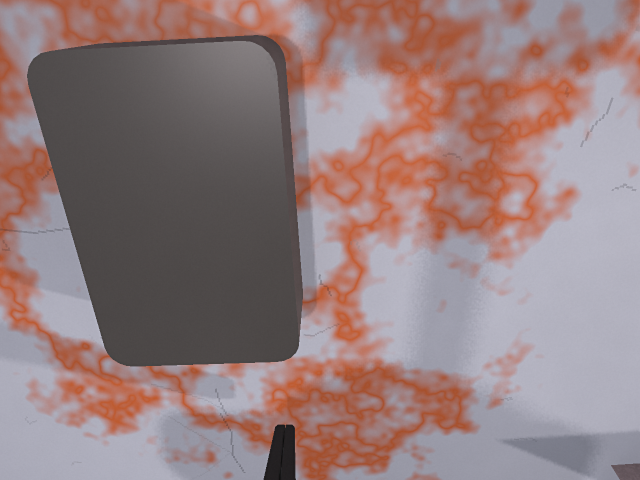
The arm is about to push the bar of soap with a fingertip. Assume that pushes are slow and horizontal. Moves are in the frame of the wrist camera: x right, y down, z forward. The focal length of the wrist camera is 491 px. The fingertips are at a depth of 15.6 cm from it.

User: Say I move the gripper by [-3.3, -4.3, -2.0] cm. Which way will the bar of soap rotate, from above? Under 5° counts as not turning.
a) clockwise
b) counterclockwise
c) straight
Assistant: a

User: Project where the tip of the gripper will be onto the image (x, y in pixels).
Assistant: [162, 306]
